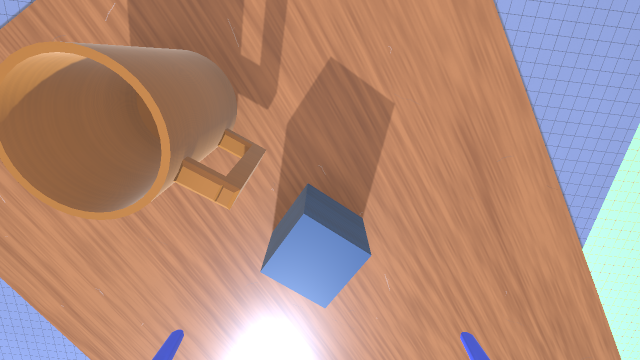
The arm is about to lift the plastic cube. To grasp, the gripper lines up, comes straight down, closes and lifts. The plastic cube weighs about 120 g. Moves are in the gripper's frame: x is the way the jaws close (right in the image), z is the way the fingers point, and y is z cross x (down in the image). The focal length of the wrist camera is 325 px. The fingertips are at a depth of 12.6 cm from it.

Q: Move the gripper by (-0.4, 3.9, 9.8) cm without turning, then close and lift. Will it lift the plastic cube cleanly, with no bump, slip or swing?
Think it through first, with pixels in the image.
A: Open fingertips: (241, 266) and (392, 267)
Their height above the table: 3.0 cm
Way in: clear.
The fingers overlap it by 2.1 cm from their tips.
They meet a corner or a slope.
That's too steep for friction to hold.
Answer: No.

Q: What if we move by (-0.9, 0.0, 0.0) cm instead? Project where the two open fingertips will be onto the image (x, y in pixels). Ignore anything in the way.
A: (161, 332) and (437, 334)

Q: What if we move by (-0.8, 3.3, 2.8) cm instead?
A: (201, 338) and (413, 340)
